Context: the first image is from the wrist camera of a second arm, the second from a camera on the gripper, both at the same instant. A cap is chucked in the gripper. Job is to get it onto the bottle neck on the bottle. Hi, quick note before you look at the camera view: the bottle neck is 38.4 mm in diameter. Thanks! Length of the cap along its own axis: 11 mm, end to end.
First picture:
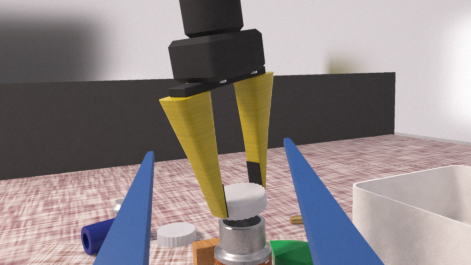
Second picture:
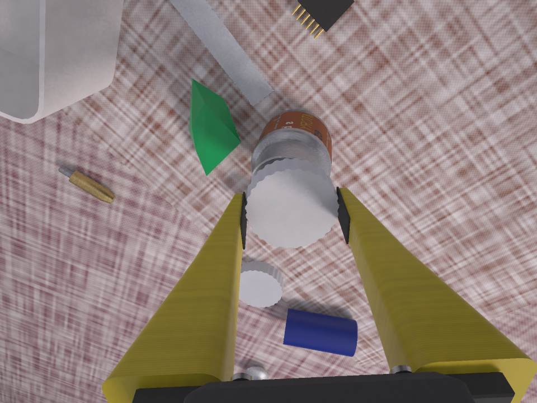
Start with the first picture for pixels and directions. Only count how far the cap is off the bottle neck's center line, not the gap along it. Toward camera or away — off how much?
4.9 mm toward the camera.
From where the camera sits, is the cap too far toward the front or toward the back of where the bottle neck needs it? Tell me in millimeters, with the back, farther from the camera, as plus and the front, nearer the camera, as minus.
-4.9 mm
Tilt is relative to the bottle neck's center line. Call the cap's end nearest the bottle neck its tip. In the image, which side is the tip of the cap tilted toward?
Right
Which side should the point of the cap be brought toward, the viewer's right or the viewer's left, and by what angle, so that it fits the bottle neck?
The viewer's left, 6°
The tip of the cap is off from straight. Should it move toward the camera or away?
toward
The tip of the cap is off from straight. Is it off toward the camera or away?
away
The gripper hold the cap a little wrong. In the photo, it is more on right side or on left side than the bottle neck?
Left side
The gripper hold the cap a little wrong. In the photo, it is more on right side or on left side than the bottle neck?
Left side
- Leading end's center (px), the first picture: (240, 206)
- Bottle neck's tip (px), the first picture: (241, 220)
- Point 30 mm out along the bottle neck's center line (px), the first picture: (240, 184)
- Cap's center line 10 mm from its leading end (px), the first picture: (238, 195)
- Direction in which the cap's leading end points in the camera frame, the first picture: [0.14, 0.96, 0.26]
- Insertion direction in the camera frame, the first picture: [0.04, 0.99, 0.13]
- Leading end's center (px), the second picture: (290, 198)
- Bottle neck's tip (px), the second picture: (285, 189)
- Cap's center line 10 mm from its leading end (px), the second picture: (291, 209)
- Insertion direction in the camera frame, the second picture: [0.16, -0.52, 0.84]
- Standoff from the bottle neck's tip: 13.0 mm
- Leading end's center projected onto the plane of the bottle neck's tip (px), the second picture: (293, 185)
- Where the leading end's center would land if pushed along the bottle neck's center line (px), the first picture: (240, 222)
